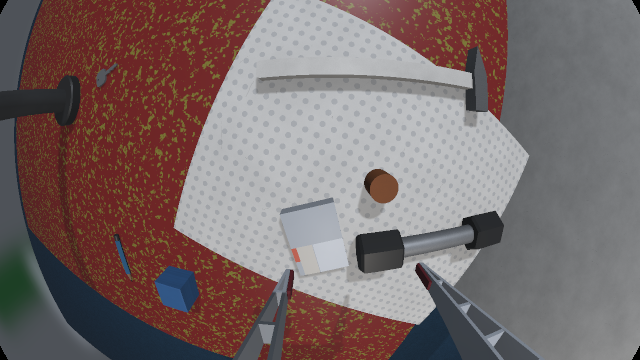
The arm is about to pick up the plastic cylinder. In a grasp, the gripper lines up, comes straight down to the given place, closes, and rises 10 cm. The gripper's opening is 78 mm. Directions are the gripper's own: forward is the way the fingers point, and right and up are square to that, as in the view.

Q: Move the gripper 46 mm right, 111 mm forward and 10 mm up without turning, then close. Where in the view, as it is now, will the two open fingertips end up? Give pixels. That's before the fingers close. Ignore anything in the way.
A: [346, 199] and [414, 198]

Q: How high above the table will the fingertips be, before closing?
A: 9 mm

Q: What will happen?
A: A finger catches its edge, and pushes it aside.

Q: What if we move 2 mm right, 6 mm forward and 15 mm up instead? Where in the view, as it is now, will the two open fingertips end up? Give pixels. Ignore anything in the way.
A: [297, 247] and [418, 243]

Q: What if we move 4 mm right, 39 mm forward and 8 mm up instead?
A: [303, 233] and [402, 230]
